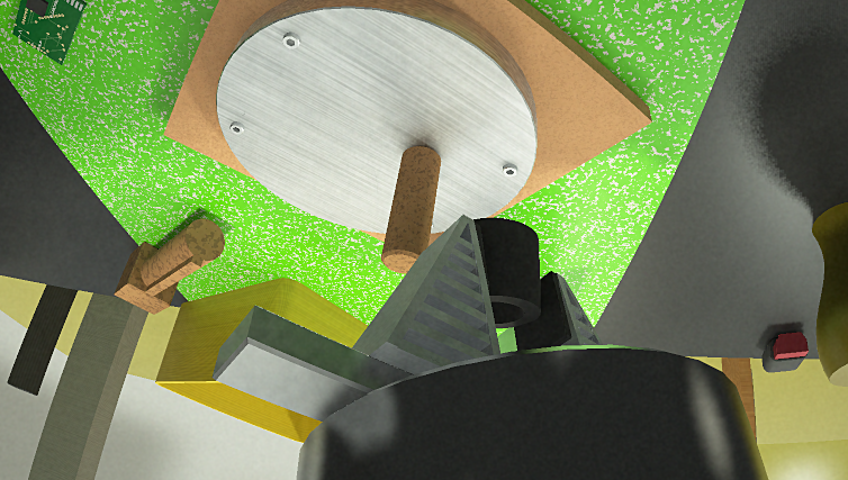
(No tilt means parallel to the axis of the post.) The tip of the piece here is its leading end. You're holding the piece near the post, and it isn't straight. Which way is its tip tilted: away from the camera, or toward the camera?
toward
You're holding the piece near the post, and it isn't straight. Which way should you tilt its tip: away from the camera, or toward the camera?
away
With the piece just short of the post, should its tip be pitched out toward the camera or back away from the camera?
Back away from the camera
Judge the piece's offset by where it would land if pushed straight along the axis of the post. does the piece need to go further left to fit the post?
yes
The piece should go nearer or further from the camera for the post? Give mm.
Further, 31.4 mm.
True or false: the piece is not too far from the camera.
True
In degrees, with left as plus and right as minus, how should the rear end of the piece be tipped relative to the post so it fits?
+4°
